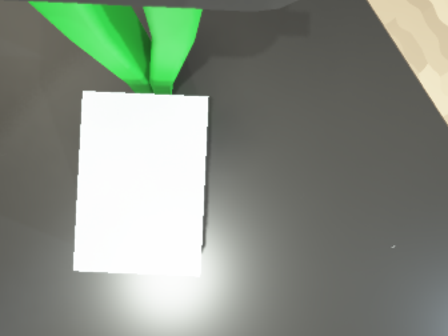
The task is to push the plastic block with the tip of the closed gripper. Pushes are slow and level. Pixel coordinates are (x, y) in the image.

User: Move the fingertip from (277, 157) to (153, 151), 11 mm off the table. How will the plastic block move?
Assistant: It slides, and turns counterclockwise by about 30° (seen from above).
